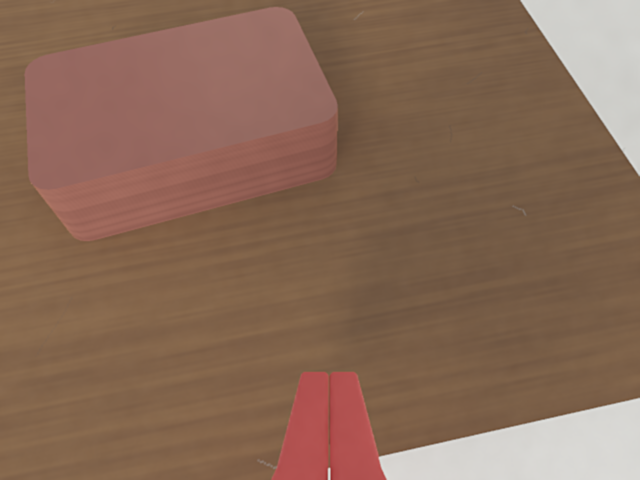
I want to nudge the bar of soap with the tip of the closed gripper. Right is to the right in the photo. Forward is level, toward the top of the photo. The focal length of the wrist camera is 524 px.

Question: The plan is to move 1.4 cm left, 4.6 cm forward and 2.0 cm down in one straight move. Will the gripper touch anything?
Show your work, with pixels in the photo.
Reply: Path of the gripper's tip: [329, 406] to [276, 255]
Height above the table: 1.7 cm to -0.3 cm
After 3.3 cm, a finger hits the table at [287, 327].
Answer: Yes.
